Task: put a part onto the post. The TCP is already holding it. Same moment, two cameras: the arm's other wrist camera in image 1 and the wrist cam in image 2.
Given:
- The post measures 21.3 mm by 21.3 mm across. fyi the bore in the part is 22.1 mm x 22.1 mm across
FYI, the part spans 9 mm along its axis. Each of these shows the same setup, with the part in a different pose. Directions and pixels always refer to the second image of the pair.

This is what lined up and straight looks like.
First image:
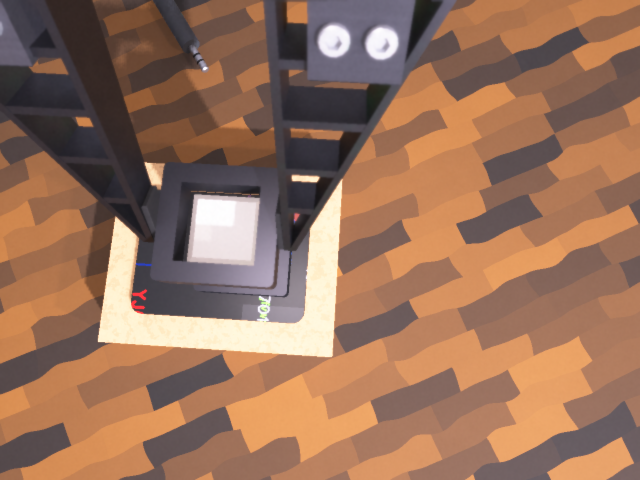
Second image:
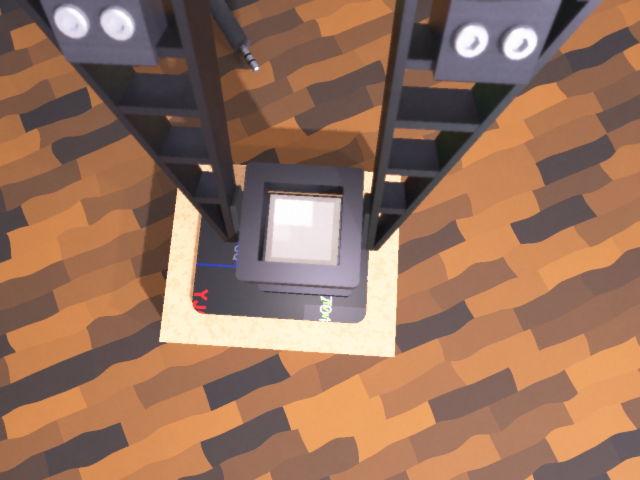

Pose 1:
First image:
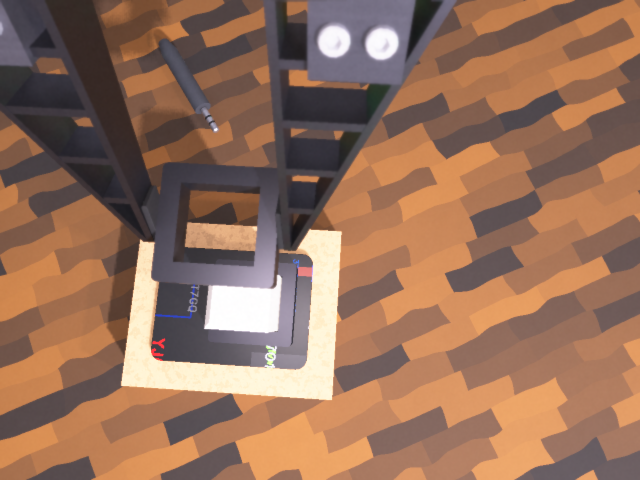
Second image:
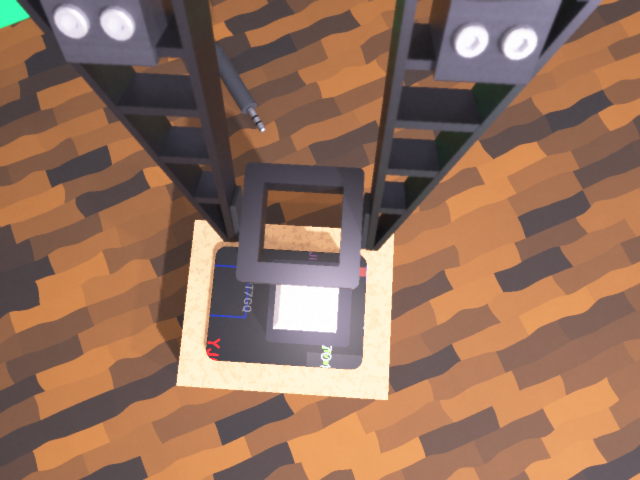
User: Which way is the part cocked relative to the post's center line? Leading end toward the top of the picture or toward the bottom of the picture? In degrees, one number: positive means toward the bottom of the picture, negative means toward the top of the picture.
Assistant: -2
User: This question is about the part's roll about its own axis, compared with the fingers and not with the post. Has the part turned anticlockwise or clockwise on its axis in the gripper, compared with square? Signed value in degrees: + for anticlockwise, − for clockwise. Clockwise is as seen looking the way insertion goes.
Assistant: 0
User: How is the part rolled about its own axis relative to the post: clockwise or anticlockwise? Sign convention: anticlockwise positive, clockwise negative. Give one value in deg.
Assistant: 0
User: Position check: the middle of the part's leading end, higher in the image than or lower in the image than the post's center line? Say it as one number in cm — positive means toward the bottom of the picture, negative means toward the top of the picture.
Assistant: -1.88
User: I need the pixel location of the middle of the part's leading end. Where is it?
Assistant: (302, 229)

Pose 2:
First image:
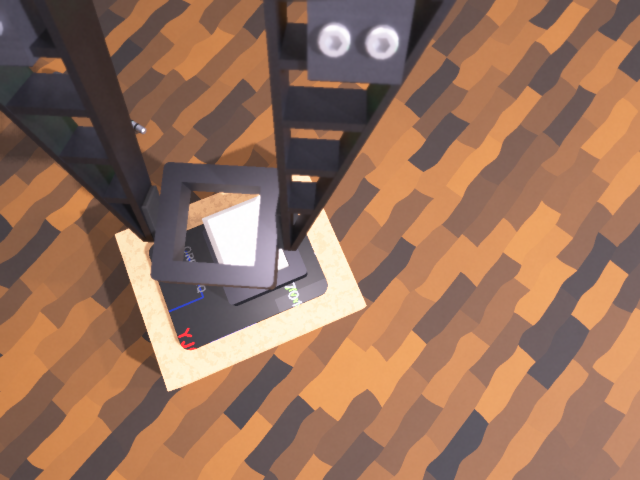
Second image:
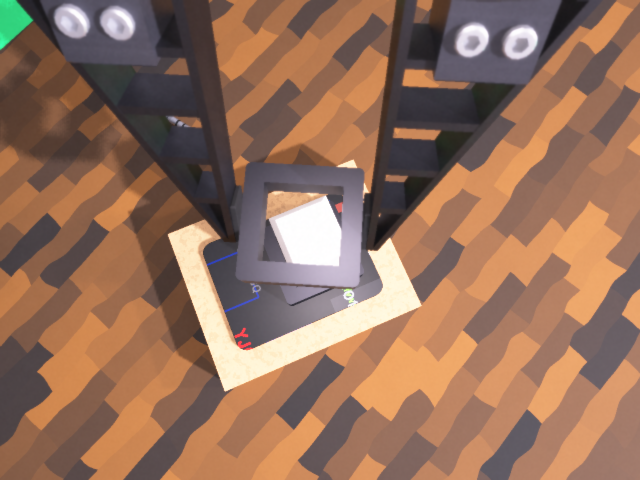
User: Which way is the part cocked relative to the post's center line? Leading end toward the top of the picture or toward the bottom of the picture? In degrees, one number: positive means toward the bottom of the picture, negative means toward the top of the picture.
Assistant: -2
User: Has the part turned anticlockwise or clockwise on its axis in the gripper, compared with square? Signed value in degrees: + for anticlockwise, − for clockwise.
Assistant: 0
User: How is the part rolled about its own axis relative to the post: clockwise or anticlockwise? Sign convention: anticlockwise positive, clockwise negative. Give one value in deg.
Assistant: -27
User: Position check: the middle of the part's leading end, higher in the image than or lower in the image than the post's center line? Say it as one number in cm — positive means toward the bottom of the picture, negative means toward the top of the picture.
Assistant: 0.36
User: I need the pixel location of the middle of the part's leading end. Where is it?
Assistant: (302, 229)

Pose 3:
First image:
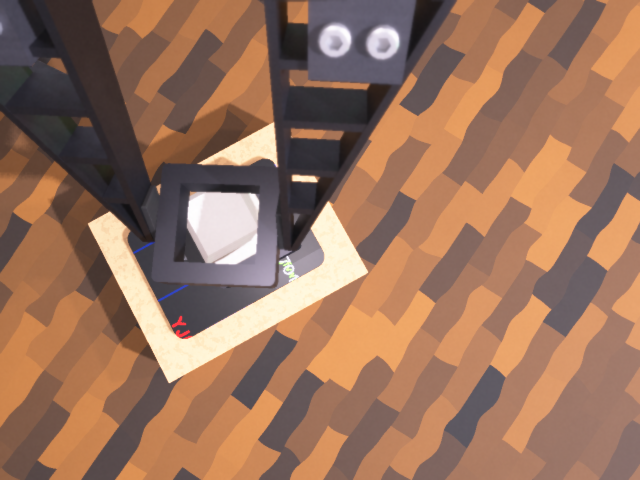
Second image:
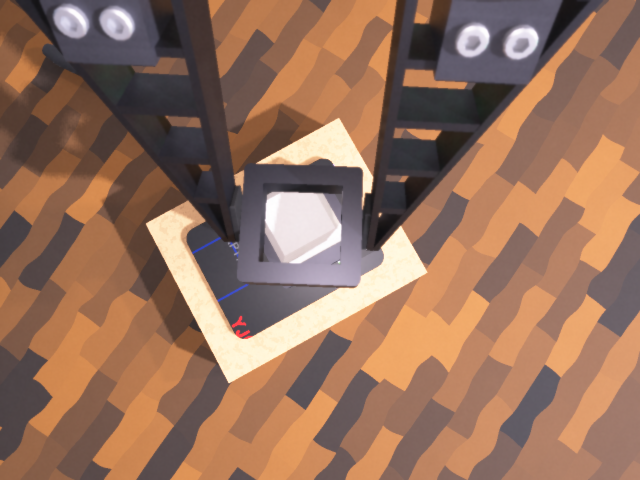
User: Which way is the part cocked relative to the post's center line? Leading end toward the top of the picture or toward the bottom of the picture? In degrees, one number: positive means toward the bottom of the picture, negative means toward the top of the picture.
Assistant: 5
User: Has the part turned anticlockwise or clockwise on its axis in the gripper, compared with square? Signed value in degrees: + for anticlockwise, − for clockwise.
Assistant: 1
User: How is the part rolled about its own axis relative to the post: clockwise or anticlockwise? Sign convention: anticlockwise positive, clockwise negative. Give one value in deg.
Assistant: -31
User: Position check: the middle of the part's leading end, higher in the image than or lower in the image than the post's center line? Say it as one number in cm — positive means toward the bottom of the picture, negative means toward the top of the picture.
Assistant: 0.42
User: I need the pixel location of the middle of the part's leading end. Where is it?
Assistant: (302, 229)
